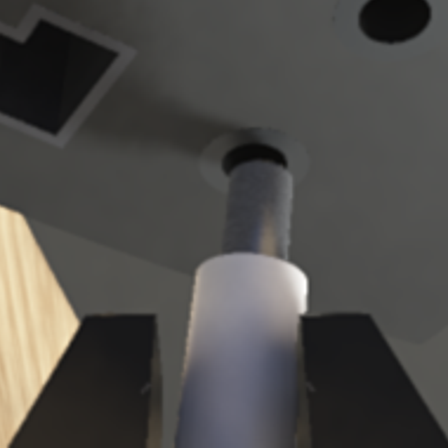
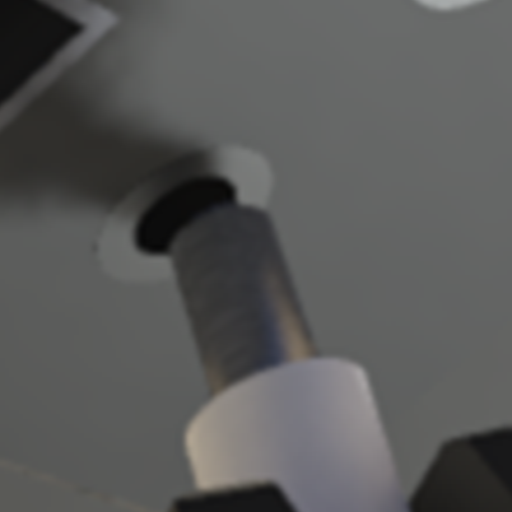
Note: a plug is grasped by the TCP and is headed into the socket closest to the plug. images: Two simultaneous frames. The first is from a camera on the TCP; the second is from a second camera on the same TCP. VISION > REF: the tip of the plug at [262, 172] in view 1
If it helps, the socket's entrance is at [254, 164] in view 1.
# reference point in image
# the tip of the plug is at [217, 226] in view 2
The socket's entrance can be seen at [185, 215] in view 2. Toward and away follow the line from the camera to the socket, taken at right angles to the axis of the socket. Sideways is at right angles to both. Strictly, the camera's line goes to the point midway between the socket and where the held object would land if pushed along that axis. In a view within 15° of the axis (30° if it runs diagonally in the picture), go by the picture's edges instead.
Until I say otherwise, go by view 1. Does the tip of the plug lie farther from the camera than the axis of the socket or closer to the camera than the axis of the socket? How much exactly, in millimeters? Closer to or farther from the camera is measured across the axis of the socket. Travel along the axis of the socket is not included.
1.0 mm closer

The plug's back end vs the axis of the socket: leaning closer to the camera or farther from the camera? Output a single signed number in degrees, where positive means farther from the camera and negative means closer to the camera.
+5.3

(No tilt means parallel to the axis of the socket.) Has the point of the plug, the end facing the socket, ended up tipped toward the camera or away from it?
Toward the camera

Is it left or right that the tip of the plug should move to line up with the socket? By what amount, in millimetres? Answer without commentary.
0.7 mm left

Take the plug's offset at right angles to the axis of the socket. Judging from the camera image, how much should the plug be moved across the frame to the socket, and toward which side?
0.7 mm toward the left

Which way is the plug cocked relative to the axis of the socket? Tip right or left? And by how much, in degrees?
6.3 degrees right

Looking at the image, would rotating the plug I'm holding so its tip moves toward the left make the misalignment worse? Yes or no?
No
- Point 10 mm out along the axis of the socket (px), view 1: [257, 254]
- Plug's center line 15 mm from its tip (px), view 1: [247, 323]
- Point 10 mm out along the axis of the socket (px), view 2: [263, 367]
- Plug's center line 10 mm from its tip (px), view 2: [270, 395]
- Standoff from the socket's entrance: 1.8 mm
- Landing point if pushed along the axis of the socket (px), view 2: [202, 200]
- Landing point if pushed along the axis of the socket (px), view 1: [261, 156]

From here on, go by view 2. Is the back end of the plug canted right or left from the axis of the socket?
Left

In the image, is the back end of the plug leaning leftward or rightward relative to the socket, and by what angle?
Leftward, 8.2°
